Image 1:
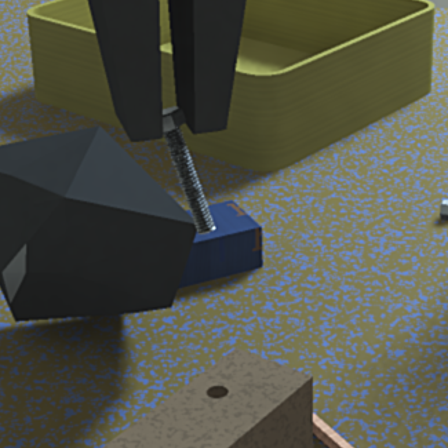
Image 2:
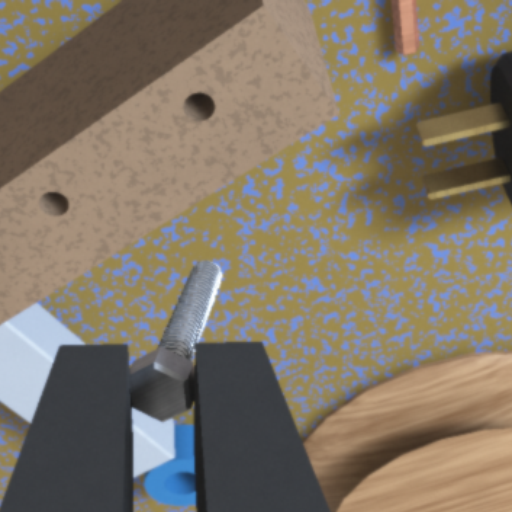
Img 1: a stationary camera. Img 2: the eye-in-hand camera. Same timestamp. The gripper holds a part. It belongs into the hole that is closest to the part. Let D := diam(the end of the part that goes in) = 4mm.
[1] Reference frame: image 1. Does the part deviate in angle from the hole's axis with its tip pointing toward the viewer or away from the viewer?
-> Toward
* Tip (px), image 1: (206, 230)
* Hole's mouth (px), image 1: (217, 391)
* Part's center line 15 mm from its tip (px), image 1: (183, 164)
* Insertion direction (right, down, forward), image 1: [0.01, 0.91, 0.42]
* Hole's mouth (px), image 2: (199, 107)
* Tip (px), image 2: (206, 274)
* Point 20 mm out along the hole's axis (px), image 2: (205, 182)
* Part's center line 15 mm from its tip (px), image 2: (182, 335)
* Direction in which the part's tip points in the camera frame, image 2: [0.15, -0.51, 0.85]
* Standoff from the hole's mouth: 40.1 mm
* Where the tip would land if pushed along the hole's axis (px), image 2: (194, 104)
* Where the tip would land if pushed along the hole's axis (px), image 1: (213, 391)

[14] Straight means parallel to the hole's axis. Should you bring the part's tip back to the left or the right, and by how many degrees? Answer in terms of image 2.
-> The left, 12°

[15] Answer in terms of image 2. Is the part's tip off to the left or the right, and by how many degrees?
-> The right, 12°
